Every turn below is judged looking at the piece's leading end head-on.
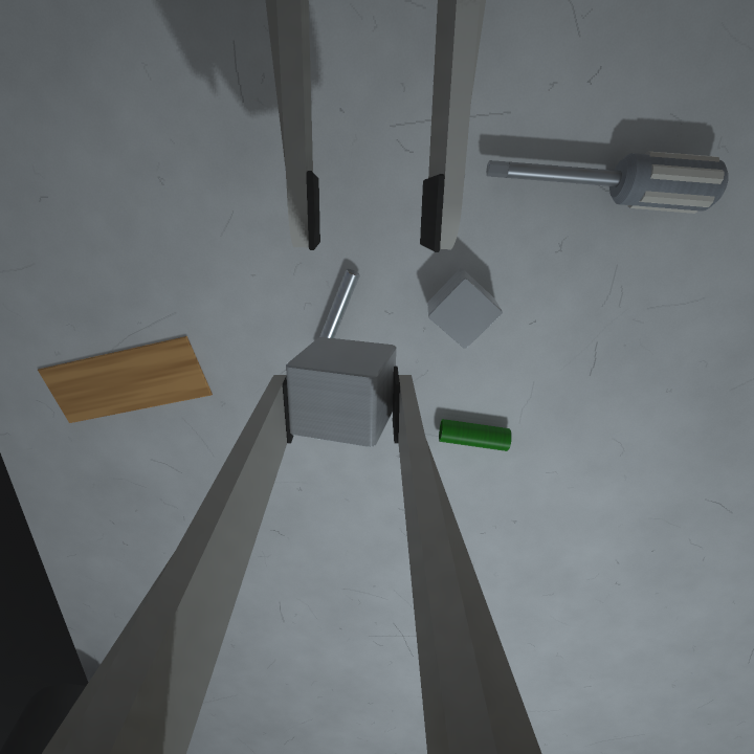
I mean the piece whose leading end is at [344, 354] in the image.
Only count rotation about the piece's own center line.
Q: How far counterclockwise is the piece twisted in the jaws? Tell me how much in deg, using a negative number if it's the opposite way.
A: -15
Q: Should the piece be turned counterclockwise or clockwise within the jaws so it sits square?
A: counterclockwise
